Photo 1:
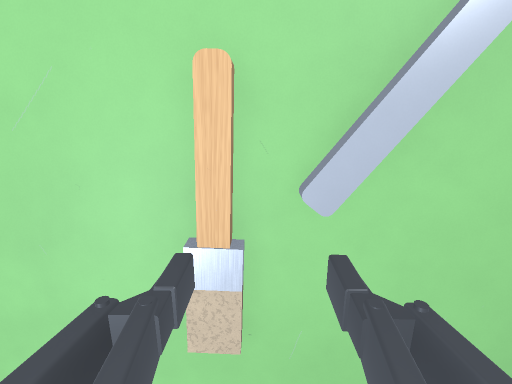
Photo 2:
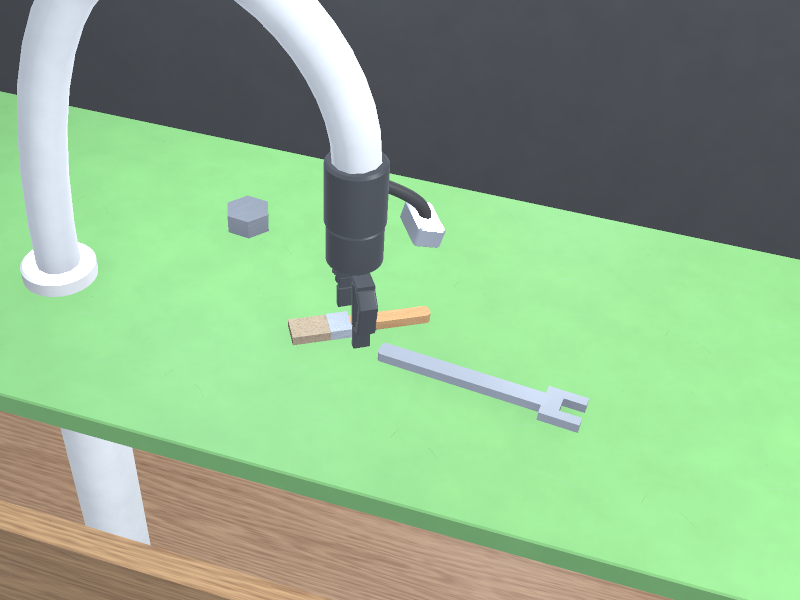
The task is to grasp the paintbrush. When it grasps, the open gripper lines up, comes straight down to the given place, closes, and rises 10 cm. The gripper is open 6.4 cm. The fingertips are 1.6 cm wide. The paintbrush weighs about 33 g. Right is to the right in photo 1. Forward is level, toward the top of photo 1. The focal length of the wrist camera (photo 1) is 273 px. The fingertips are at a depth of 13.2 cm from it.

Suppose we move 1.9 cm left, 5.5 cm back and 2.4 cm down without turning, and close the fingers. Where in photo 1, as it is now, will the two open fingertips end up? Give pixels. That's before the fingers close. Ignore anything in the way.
[178, 327] and [281, 328]

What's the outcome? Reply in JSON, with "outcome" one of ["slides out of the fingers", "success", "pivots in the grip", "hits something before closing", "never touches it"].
{"outcome": "success"}

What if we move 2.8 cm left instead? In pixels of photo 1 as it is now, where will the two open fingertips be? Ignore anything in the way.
[137, 270] and [268, 271]

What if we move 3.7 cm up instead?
[169, 328] and [351, 331]

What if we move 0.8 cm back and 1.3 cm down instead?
[200, 271] and [320, 272]

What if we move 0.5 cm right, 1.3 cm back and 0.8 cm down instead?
[208, 285] and [331, 287]
